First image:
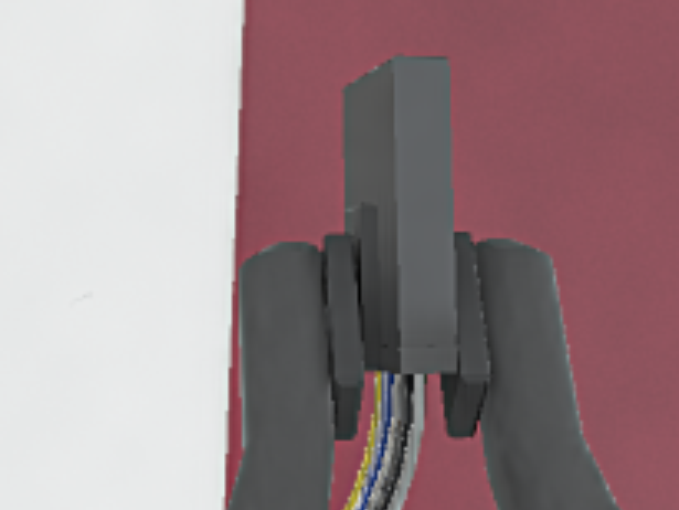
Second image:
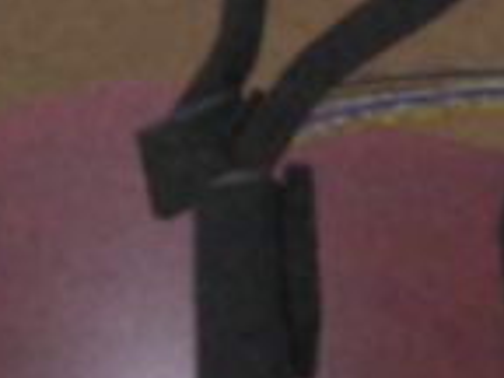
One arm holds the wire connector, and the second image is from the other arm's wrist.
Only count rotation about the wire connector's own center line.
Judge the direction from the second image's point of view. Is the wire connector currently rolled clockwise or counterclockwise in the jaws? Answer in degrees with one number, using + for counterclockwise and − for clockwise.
8

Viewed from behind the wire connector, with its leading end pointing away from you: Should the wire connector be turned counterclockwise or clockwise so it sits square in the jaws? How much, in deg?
Counterclockwise, 8 deg
